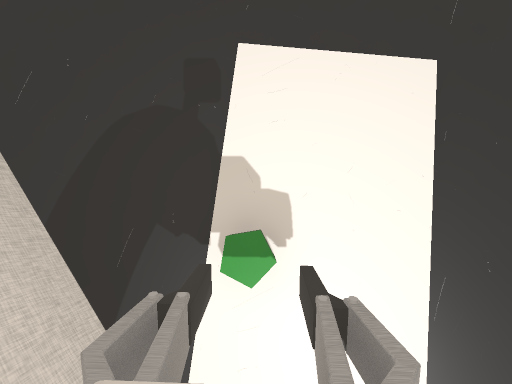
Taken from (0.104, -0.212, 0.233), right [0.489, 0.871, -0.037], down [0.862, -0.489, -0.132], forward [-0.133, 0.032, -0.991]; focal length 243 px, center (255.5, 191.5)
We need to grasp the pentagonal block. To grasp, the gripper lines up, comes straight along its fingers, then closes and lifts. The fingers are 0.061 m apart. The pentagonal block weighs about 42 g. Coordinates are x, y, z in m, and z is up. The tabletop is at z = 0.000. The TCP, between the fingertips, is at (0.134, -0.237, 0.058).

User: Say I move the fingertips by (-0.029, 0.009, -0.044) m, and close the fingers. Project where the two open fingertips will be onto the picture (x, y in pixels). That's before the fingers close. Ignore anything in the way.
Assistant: (215, 234) and (284, 234)

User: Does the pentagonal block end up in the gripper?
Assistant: Yes
